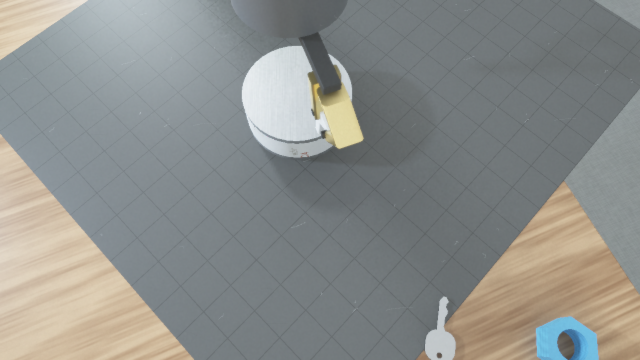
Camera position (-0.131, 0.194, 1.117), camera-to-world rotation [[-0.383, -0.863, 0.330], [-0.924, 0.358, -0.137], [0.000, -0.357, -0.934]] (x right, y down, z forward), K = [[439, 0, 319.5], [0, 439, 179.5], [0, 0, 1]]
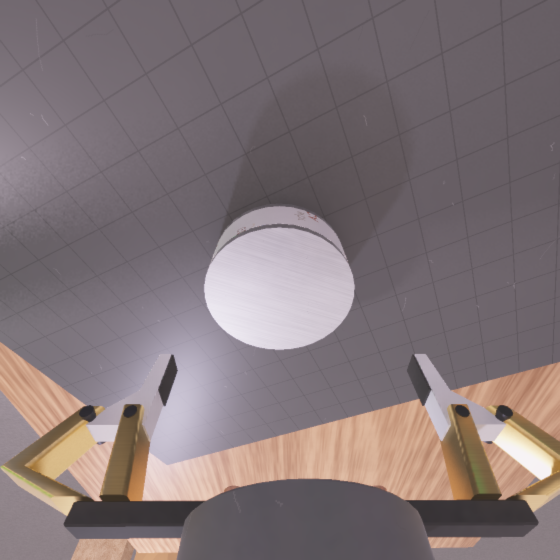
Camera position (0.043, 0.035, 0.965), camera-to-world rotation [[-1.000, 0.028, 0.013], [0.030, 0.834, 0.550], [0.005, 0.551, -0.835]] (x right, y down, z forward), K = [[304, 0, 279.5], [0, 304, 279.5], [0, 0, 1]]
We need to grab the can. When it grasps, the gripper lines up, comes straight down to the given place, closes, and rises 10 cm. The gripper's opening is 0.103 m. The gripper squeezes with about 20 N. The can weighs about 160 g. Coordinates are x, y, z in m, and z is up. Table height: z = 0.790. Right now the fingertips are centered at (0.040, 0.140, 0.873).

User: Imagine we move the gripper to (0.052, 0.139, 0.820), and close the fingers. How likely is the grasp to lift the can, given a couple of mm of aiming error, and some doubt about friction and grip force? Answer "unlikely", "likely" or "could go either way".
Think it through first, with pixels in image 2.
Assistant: Open fingertips: (181, 292) and (357, 292)
Their height above the table: 0.030 m
Way in: clear.
The fingers overlap it by 0.005 m from their tips.
Width at the pads: 0.085 m
Once gripped, the pads press on it head-on.
Weight: about 160 g
Center of mass: (279, 279), 0.001 m horizontally from the middle of where it's gripped
The pads can hold that.
Answer: likely
